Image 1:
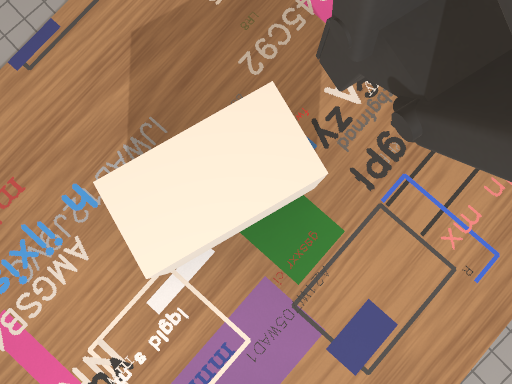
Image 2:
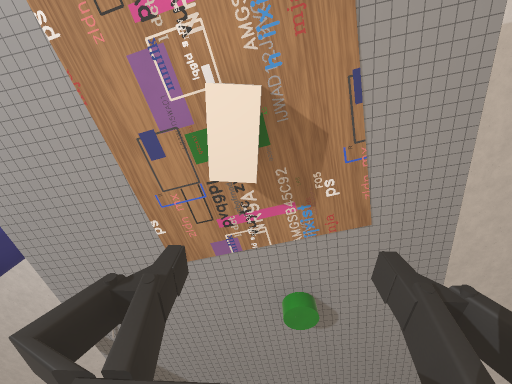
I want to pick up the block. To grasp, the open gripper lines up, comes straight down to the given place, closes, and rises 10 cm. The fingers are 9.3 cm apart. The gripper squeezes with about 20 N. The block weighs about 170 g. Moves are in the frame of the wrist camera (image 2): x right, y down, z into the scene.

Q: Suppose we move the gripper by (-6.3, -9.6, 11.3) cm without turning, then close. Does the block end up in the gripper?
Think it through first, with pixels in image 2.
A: Open fingertips: (158, 129) and (251, 131)
Their height above the table: 2.1 cm
Way in: a finger hits the block at (250, 127).
Answer: No.

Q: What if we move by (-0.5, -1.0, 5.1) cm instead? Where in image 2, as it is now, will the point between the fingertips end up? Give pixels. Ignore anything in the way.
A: (265, 226)

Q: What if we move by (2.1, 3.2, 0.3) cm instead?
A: (320, 324)
